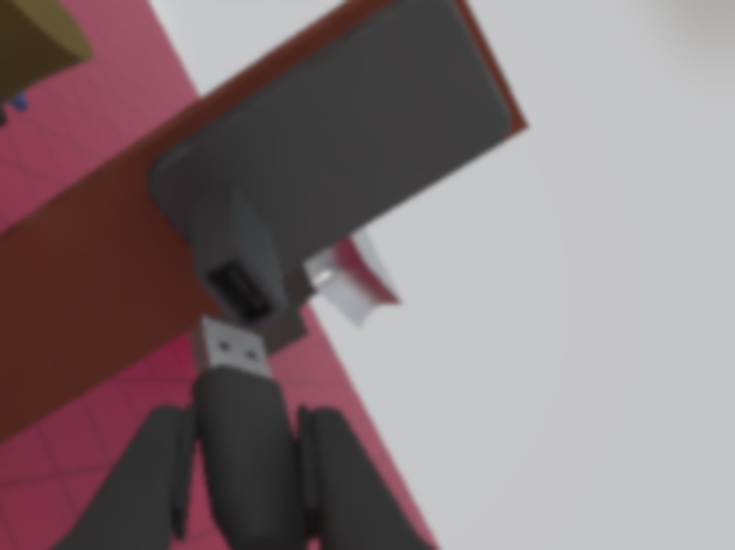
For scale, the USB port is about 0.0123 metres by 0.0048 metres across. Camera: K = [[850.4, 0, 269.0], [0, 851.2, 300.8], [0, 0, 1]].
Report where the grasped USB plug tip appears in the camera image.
(225, 335)
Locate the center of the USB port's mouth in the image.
(241, 293)
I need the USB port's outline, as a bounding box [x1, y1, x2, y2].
[210, 262, 271, 322]
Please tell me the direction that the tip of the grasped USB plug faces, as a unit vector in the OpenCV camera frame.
[-0.19, -0.67, 0.71]
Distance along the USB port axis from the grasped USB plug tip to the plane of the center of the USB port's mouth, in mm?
10 mm
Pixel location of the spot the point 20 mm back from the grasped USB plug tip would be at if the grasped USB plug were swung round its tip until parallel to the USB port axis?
(232, 412)
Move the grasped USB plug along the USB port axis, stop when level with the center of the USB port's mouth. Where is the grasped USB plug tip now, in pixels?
(222, 302)
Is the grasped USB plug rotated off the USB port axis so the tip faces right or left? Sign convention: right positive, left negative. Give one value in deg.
-4.8
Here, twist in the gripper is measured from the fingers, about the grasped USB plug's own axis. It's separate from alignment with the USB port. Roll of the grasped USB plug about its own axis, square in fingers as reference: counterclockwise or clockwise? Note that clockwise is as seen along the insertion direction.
Clockwise
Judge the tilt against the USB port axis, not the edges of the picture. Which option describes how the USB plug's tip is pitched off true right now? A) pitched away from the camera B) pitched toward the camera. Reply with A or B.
B
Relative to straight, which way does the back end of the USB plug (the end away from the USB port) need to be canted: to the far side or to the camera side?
Camera side
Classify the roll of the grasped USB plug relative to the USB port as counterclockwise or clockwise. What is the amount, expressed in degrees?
24.4 degrees counterclockwise
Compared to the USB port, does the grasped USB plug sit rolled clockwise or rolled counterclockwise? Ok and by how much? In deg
24.4 degrees counterclockwise
